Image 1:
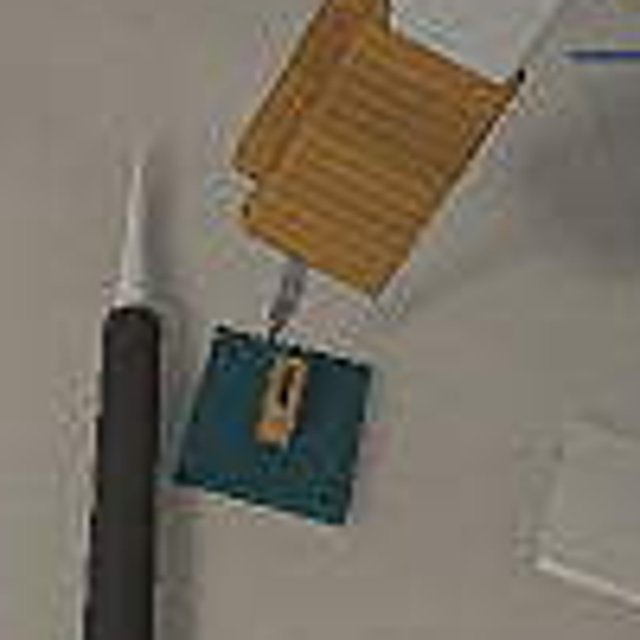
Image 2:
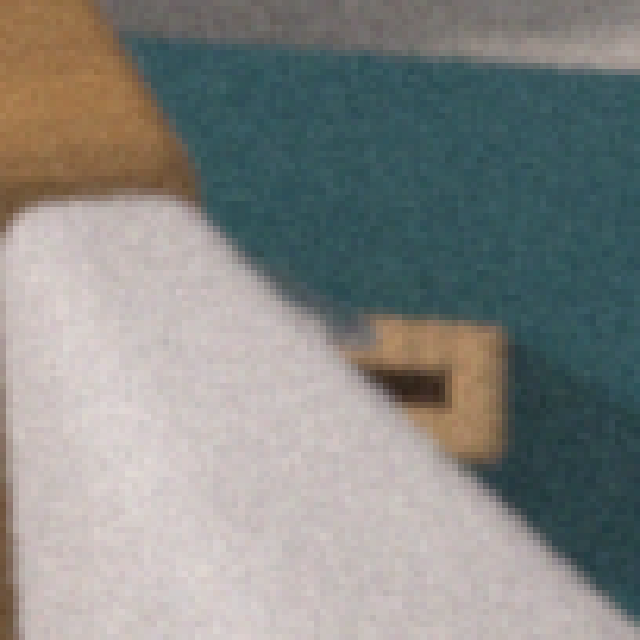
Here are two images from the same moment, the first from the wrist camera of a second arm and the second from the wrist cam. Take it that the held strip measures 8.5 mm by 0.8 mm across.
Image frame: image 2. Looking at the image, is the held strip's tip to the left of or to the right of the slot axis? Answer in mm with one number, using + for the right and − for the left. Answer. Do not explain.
-0.7
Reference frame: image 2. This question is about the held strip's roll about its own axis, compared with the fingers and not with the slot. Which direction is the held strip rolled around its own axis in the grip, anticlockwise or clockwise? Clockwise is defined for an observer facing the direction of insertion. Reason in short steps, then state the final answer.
Across its leading end, its midline runs from [275, 294] to [283, 274]
Square in the fingers, that would run from [280, 295] to [277, 272]
So it's rolled about 33° clockwise
Answer: clockwise
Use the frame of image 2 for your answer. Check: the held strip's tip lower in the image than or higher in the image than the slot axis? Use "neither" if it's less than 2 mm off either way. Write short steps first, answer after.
Leading end at [279, 284], slot at [330, 381]
Gap along the axis ≈ 10.0 mm
Pushed straight in, it lands at [305, 284]
Its miss has a component of 97.4 px toward the top of the picture
Scale that way ≈ 27.94 px/mm
Offset = 97.4 / 27.94 = 3.5 mm
Answer: higher
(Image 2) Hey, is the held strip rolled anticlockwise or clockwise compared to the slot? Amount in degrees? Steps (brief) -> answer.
Across its leading end, its midline runs from [275, 294] to [283, 274]
Matched to the slot, that would run from [279, 295] to [279, 272]
So it's rolled about 22° clockwise
Answer: clockwise, 22°
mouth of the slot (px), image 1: [287, 383]
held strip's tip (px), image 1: [277, 331]
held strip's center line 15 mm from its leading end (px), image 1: [292, 279]
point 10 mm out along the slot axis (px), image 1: [302, 332]
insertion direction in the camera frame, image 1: [-0.09, 0.74, 0.66]
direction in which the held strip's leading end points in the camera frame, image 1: [0.02, 0.47, 0.88]
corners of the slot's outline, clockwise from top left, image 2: [211, 352], [451, 373], [451, 410], [209, 388]
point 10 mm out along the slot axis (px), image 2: [305, 387]
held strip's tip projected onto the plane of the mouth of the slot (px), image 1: [263, 381]
